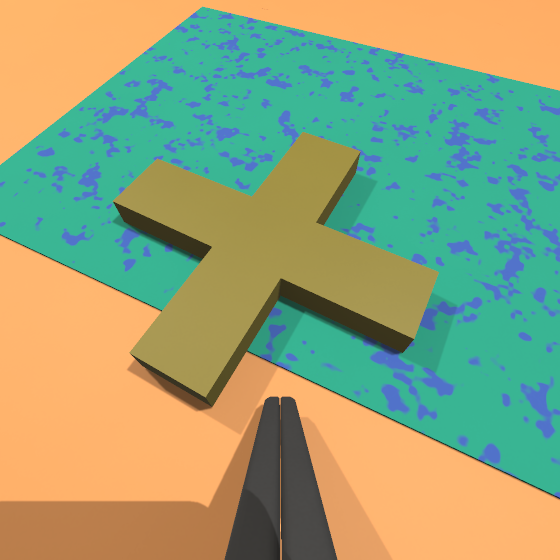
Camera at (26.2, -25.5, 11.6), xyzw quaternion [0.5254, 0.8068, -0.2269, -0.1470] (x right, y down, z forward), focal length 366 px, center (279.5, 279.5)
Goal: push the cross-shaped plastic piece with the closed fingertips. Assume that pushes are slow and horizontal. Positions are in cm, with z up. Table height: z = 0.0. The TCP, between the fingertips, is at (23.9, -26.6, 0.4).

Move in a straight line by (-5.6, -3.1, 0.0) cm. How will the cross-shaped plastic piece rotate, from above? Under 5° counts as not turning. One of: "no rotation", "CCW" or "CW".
no rotation

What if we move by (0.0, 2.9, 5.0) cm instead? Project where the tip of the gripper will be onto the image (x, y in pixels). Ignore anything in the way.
(444, 407)

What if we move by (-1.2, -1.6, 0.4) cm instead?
(250, 343)

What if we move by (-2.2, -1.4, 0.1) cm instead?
(267, 323)

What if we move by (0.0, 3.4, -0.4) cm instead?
(389, 457)
